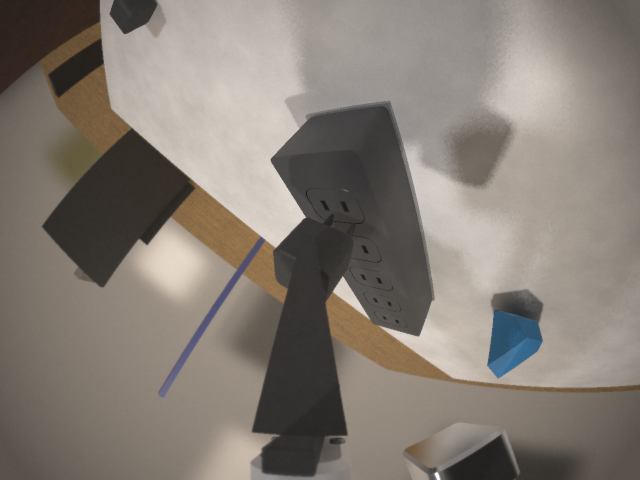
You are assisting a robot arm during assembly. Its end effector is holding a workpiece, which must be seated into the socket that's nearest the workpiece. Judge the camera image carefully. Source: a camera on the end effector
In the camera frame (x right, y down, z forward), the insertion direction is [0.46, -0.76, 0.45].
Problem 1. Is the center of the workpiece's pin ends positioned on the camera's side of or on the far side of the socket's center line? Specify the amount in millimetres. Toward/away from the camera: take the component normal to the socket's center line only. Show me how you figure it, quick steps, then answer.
Leading end at [343, 222], socket at [334, 206]
Gap along the axis ≈ 5.3 mm
Pushed straight in, it lands at [347, 215]
Its miss has a component of 1.1 px away from the camera
Scale that way ≈ 1.06 px/mm
Offset = 1.1 / 1.06 = 1.0 mm
Answer: 1.0 mm to the far side
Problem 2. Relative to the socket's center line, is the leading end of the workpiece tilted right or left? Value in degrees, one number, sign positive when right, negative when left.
6
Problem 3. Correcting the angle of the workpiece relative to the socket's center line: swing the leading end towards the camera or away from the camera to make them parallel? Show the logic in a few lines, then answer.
If it were straight, the workpiece would be seen about 57° from end-on
It's seen about 45° from end-on
Its back end leans 57 - 45 = 12° towards the camera, so its leading end points away from the camera
Answer: towards
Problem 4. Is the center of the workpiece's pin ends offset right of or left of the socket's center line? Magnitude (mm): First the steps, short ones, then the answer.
Leading end at [343, 222], socket at [334, 206]
Gap along the axis ≈ 5.3 mm
Pushed straight in, it lands at [347, 215]
Its miss has a component of 15.4 px right
Scale that way ≈ 1.87 px/mm
Offset = 15.4 / 1.87 = 8.2 mm
Answer: 8.2 mm right
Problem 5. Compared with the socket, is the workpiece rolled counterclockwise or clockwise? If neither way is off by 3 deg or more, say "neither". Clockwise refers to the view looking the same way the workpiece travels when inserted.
clockwise
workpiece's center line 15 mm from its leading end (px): [329, 239]
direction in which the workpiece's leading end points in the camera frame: [0.49, -0.60, 0.64]
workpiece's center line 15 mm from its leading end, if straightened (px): [330, 244]
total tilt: 14 deg
